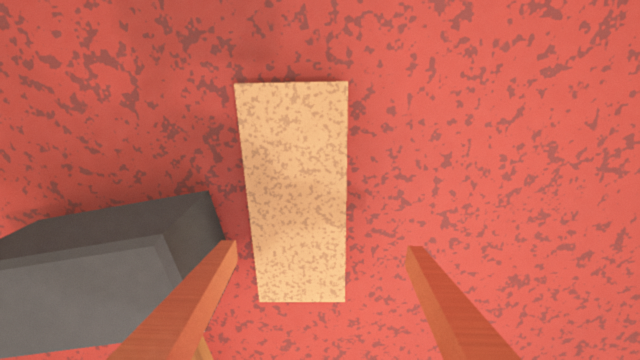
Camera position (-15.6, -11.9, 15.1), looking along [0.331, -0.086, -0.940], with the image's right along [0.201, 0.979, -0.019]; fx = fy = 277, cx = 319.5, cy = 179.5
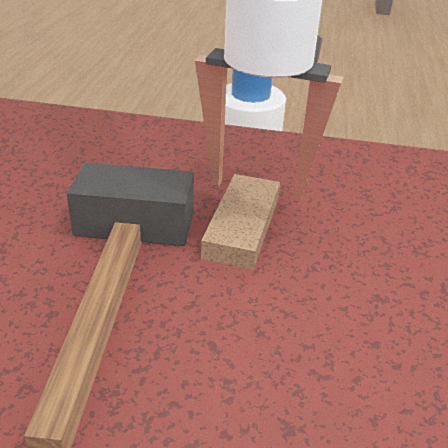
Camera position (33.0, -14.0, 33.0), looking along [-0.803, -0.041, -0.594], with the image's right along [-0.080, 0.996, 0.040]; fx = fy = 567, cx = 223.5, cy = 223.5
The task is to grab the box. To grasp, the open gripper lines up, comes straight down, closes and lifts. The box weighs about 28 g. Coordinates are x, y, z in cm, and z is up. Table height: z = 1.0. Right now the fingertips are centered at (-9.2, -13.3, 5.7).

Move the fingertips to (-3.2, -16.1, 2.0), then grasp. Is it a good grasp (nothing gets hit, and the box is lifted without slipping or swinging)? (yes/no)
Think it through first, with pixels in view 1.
Open fingertips: (242, 305) and (353, 309)
Their height above the table: 1.0 cm
Way in: clear.
Between the pads: nothing. They close 0.8 cm to the side of it.
Answer: no
